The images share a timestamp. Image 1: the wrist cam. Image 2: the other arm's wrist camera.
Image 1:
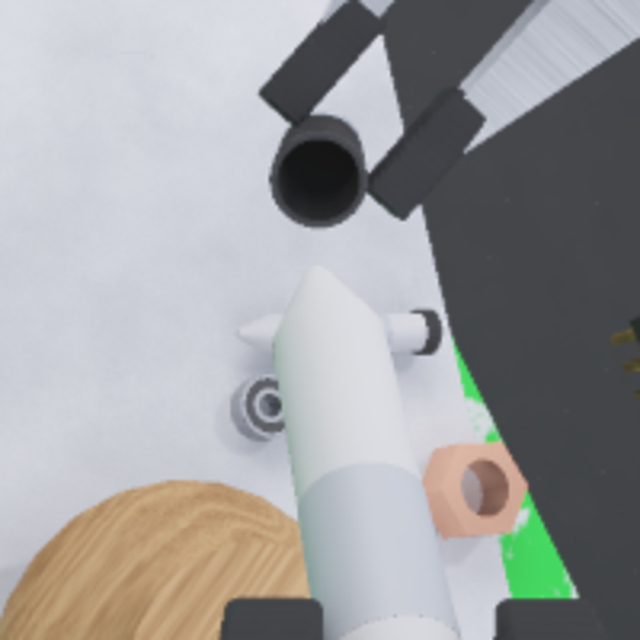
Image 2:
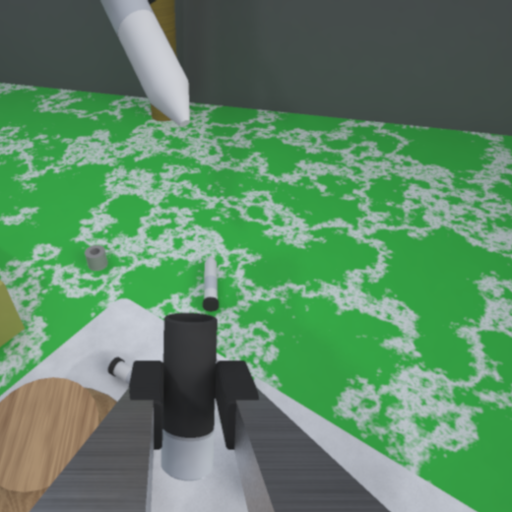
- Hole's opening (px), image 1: [318, 180]
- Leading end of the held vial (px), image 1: [315, 276]
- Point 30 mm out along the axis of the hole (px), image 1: [316, 206]
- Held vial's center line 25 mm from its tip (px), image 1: [344, 417]
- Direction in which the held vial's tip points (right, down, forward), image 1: [-0.13, -0.63, 0.77]
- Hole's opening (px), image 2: [190, 317]
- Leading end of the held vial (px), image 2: [184, 123]
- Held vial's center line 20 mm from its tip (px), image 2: [159, 72]
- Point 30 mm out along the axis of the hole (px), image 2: [193, 222]
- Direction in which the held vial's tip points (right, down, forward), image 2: [0.40, 0.89, -0.19]
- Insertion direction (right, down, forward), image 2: [-0.02, 1.00, 0.07]
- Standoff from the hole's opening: 60.6 mm
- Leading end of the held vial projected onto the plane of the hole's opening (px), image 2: [180, 315]
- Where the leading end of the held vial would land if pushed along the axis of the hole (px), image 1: [321, 205]
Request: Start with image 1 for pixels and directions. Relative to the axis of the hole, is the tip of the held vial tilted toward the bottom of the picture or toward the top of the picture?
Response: Up
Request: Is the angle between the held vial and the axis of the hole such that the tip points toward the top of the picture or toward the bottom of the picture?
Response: Up
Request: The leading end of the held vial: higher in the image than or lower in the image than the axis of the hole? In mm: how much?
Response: 4.4 mm lower
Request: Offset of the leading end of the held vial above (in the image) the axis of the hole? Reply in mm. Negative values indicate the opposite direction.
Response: -4.4
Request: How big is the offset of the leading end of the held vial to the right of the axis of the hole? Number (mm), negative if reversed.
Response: +0.4
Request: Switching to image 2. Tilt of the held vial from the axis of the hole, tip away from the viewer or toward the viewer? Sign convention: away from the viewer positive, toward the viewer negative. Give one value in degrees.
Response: -15
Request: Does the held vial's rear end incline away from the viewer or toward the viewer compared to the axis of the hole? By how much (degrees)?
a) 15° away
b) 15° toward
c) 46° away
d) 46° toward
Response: a
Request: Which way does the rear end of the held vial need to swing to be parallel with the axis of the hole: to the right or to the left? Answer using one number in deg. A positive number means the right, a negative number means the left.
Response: +26
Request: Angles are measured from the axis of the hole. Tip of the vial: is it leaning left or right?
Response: Right.
